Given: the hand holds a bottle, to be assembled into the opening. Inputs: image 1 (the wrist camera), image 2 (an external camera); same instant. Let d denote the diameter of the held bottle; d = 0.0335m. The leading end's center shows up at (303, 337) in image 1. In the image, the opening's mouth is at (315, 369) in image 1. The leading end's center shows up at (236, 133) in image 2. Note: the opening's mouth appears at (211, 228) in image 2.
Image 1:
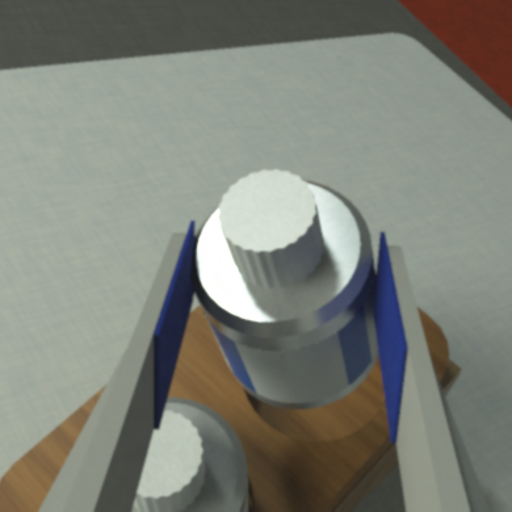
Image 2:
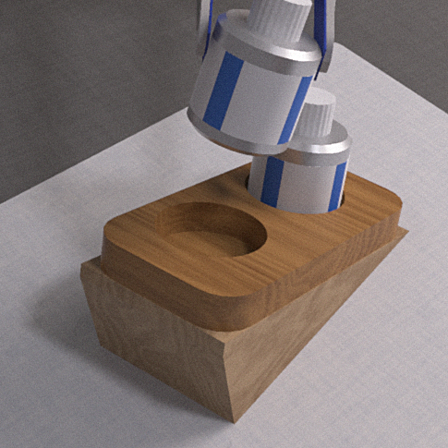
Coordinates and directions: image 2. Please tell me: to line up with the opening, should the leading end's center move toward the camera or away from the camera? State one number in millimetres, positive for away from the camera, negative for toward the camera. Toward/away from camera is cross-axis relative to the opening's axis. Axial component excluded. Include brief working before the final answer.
Image 2: leading end at (236, 133), opening at (211, 228)
Image 1: leading end at (303, 337), opening at (315, 369)
Let g be the gap along the axis, d the offset away from image 2's camera, and s the offset to the right in image 2
s ≈ 3.3 mm
In image 2 it looks 30.9 mm out along the axis: 0.88 g + 0.48 d = 30.9
In image 1 it looks 6.1 mm out along the axis: 0.42 g - 0.91 d = 6.1
Solving: g = 31.0 mm, d = 7.6 mm
Final answer: -7.6
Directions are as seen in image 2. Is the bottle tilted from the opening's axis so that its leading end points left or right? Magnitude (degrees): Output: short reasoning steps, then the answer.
Leading end at (236, 133)
30 mm back along its center line: (266, 47)
If it were straight, that would be at (249, 43)
The difference has a component of 17.5 px right
At about 3.31 px/mm, that's 17.5 / 3.31 = 5.3 mm
Its rear end leans asin(5.3 / 30) = 10° that way, so its leading end points left
Final answer: left, 10°
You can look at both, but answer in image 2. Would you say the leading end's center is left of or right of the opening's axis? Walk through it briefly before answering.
Leading end at (236, 133), opening at (211, 228)
Gap along the axis ≈ 31.1 mm
Pushed straight in, it lands at (223, 219)
Its miss has a component of 10.3 px right
Scale that way ≈ 3.1 px/mm
Offset = 10.3 / 3.1 = 3.3 mm
Final answer: right
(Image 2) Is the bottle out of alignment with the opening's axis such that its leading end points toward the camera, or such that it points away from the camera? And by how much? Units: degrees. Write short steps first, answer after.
If it were straight, the bottle would be seen about 67° from end-on
It's seen about 68° from end-on
Its rear end leans 68 - 67 = 1° away from the camera, so its leading end points toward the camera
Final answer: toward, 1°
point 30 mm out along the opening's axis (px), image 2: (223, 144)
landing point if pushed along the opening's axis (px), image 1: (297, 395)
